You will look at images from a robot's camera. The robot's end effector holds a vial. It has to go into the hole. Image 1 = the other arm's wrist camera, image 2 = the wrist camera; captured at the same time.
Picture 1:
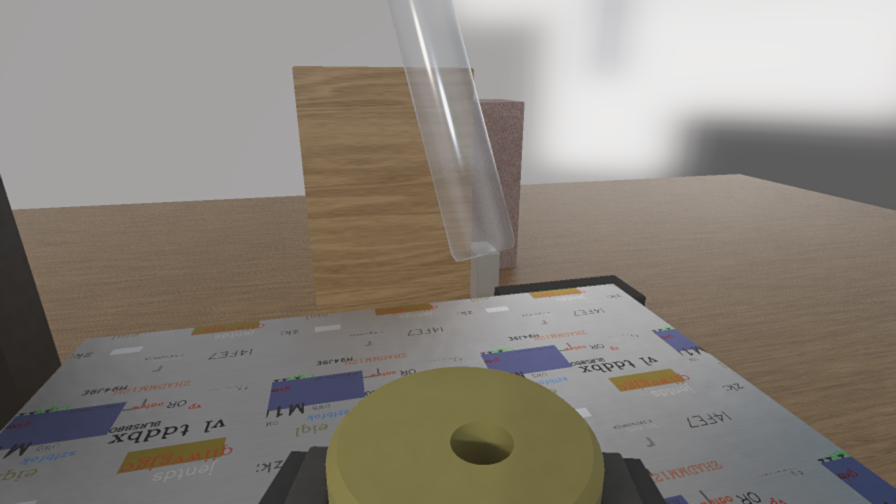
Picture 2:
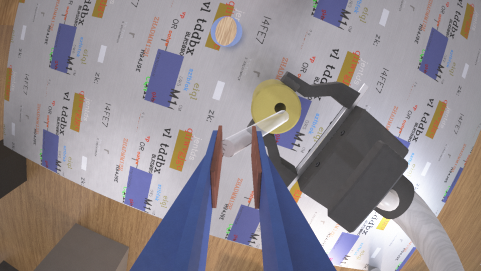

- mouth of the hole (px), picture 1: [481, 441]
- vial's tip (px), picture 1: [485, 254]
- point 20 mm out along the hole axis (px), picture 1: [485, 317]
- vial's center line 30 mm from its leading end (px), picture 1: [427, 31]
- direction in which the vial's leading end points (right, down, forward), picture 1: [0.25, 0.97, -0.05]
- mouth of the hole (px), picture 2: [280, 108]
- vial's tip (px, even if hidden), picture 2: [283, 115]
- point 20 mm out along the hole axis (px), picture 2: [282, 113]
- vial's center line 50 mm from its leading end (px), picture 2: [251, 134]
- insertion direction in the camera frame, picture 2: [0.06, -0.27, 0.96]
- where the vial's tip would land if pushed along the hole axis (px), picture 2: [280, 108]
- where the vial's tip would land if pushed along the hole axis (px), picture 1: [480, 442]
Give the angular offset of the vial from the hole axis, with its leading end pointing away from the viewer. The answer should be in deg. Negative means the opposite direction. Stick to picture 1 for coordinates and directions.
-20
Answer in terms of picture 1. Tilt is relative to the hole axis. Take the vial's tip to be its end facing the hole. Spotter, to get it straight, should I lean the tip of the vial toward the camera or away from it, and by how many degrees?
Away from the camera, 20°
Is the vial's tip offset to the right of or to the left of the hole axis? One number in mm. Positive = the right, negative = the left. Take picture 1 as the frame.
-0.2
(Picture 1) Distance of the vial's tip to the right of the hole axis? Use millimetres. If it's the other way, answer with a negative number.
-0.2
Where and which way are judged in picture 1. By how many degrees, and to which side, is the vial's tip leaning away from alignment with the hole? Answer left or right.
16 degrees, right
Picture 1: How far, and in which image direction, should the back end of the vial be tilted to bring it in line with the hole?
16° to the right
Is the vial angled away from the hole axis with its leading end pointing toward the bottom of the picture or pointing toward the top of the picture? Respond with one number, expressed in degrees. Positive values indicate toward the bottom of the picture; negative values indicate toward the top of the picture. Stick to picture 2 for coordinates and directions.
-1
